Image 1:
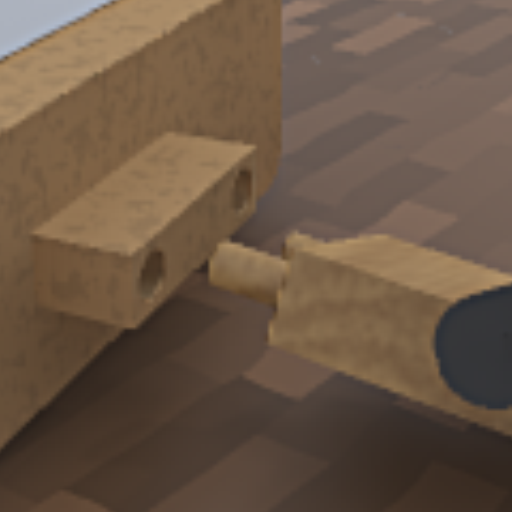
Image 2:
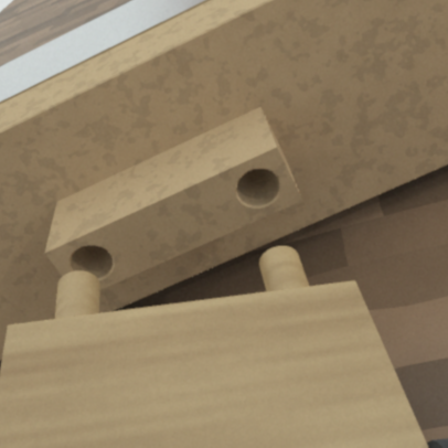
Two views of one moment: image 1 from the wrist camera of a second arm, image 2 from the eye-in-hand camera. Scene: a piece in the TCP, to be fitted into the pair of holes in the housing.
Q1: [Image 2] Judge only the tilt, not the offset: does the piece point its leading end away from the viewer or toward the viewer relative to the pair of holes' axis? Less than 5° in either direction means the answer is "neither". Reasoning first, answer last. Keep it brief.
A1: If it were straight, the piece would be seen about 38° from end-on
It's seen about 46° from end-on
Its rear end leans 46 - 38 = 8° away from the viewer, so its leading end points toward the viewer
Answer: toward
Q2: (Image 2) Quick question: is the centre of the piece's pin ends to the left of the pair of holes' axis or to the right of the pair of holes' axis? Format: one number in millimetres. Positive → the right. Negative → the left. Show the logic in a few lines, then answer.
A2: Leading end at [179, 270], pair of holes at [173, 226]
Gap along the axis ≈ 9.0 mm
Pushed straight in, it lands at [177, 237]
Its miss has a component of 3.3 px to the right
Scale that way ≈ 5.9 px/mm
Offset = 3.3 / 5.9 = 0.6 mm
Answer: 0.6
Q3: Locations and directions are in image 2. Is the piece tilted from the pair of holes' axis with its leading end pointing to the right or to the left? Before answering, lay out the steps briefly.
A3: Leading end at [179, 270]
20 mm back along its center line: [194, 380]
If it were straight, that would be at [186, 367]
The difference has a component of 6.7 px to the right
At about 7.68 px/mm, that's 6.7 / 7.68 = 0.9 mm
Its rear end leans asin(0.9 / 20) = 3° that way, so its leading end points to the left
Answer: left
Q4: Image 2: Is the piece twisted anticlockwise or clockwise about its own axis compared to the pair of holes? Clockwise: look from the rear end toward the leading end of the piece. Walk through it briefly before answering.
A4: Across its leading end, its midline runs from [59, 285] to [296, 255]
Matched to the pair of holes, that would run from [75, 315] to [289, 223]
So it's rolled about 22° clockwise
Answer: clockwise
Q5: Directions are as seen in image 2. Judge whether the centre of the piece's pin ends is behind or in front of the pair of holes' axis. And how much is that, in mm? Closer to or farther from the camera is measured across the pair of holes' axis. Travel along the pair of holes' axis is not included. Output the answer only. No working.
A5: behind, 2.2 mm
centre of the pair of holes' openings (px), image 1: [200, 230]
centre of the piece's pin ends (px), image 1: [254, 255]
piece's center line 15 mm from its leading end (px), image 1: [349, 288]
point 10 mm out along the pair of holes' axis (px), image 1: [261, 242]
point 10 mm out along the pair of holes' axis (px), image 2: [175, 263]
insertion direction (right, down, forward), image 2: [-0.08, -0.43, 0.90]
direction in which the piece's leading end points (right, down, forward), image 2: [-0.13, -0.55, 0.83]
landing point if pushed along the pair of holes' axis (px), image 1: [199, 244]
